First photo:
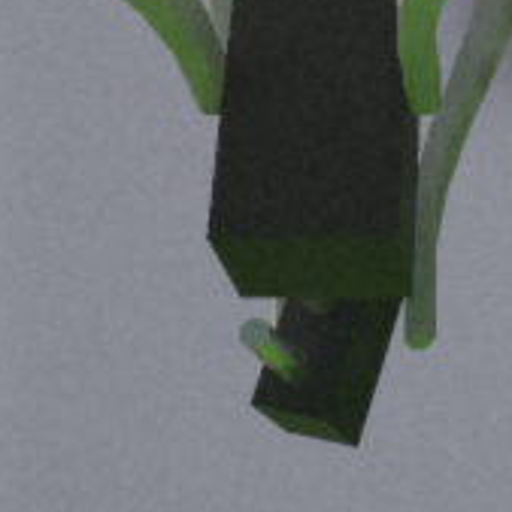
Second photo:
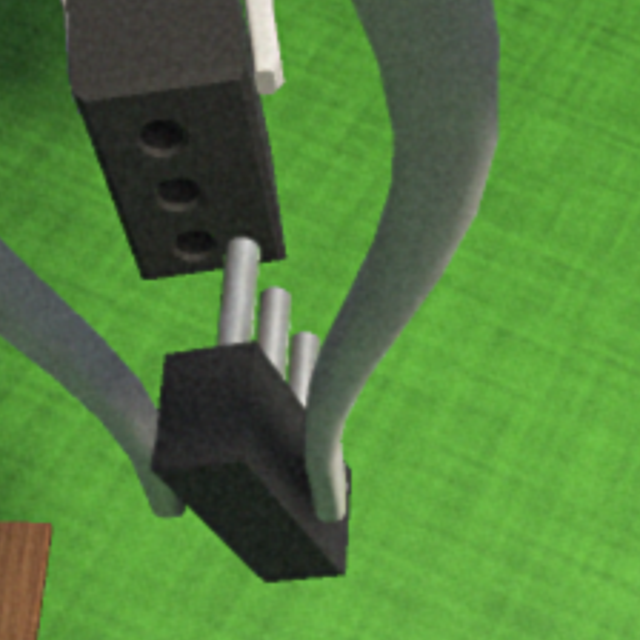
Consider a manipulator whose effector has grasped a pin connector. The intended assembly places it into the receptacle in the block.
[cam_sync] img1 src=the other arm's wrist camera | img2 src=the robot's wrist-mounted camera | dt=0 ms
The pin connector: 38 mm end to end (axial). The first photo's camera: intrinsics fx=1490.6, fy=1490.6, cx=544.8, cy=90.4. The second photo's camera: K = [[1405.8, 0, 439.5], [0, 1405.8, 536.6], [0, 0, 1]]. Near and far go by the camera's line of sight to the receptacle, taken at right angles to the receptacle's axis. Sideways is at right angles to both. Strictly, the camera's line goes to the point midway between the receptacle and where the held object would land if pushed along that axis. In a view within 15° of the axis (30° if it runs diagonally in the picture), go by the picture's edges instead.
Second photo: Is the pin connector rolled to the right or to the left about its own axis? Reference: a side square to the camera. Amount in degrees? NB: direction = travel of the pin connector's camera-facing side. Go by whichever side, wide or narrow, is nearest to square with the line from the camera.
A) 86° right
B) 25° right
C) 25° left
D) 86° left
C

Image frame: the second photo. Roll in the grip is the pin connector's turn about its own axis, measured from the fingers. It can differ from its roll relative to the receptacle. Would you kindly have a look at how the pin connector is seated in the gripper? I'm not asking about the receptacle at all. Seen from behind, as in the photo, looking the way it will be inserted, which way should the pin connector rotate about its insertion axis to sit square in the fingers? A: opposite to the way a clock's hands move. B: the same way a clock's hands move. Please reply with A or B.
B

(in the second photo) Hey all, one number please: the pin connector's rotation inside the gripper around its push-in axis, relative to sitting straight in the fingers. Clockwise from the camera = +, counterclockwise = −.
-16°

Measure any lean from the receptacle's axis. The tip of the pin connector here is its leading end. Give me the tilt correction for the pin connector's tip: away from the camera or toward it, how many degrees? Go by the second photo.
Away from the camera, 2°

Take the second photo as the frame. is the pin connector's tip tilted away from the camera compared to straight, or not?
no

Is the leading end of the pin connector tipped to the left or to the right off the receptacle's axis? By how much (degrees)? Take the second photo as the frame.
Right, 11°

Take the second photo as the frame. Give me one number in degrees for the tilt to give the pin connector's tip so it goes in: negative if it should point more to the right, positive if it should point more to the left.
+11°

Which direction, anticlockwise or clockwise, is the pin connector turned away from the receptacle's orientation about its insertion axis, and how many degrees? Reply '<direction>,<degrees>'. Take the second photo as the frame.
anticlockwise,15

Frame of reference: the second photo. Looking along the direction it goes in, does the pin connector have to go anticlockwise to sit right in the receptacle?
No

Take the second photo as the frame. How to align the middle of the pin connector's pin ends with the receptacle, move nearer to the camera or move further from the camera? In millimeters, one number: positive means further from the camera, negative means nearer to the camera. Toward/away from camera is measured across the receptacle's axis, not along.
-7.2

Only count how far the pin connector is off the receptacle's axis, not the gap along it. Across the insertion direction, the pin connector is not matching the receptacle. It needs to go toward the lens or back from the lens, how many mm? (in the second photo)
Toward the lens, 7.2 mm.
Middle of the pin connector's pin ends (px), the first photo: (280, 256)
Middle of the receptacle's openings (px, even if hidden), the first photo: (349, 165)
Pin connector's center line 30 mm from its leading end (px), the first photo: (341, 320)
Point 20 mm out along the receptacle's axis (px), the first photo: (364, 218)
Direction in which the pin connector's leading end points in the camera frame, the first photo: [-0.19, -0.45, -0.87]
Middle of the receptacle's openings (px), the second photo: (179, 195)
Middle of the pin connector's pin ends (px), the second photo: (275, 296)
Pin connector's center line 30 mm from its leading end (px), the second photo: (259, 477)
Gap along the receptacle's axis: 14.5 mm
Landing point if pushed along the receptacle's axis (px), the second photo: (265, 219)
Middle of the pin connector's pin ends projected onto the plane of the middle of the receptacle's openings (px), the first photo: (263, 220)

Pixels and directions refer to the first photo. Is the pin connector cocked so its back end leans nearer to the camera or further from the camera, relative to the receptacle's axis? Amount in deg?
Nearer, 5°
